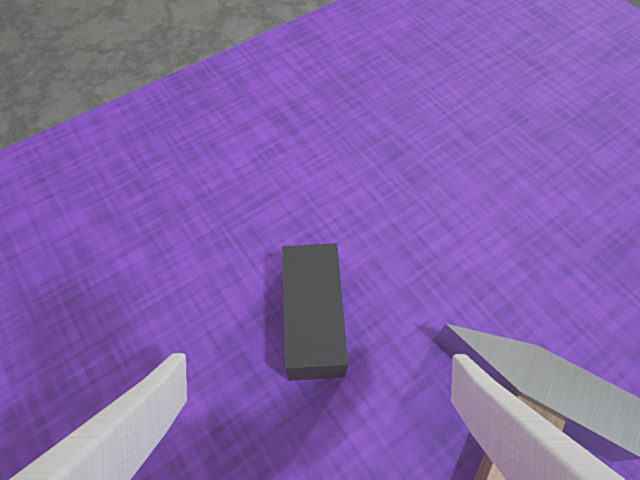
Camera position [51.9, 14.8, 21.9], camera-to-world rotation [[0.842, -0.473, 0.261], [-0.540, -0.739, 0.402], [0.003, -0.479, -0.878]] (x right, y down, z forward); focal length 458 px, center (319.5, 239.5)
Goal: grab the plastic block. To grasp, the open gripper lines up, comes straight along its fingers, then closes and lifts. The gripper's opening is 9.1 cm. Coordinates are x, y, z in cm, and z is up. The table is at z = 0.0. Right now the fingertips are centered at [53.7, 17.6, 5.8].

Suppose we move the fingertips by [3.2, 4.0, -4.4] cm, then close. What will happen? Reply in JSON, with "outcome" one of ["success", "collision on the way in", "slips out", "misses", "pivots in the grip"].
{"outcome": "success"}

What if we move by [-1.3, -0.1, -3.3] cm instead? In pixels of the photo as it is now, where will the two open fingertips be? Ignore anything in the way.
[177, 416] and [406, 417]

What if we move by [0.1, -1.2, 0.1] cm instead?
[205, 407] and [480, 408]

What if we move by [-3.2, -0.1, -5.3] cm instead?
[150, 449] and [364, 450]

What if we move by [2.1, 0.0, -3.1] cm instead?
[252, 365] and [472, 366]

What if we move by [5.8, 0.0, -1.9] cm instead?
[327, 310] and [548, 310]

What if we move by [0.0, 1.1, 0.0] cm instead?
[172, 351] and [431, 352]

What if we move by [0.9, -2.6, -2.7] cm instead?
[254, 439] and [495, 440]
